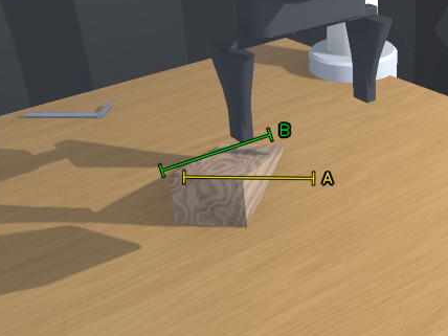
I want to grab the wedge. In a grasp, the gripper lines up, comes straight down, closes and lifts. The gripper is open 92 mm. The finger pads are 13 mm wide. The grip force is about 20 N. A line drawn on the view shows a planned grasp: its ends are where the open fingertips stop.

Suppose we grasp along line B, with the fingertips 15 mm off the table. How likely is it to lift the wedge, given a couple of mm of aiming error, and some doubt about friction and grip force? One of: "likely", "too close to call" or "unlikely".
unlikely
